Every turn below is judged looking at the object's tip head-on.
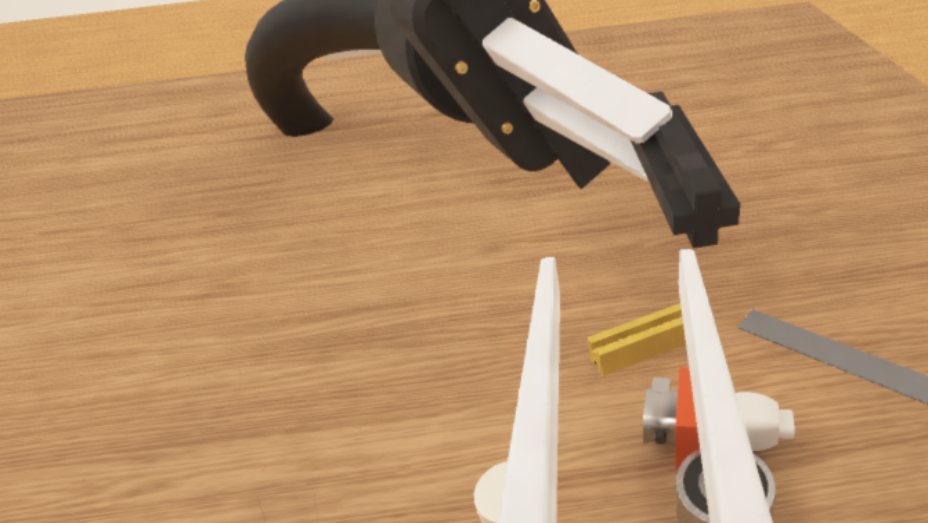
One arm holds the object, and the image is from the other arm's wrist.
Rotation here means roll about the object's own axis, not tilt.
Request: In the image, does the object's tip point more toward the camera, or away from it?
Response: toward
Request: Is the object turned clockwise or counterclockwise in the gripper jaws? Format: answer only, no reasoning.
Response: clockwise
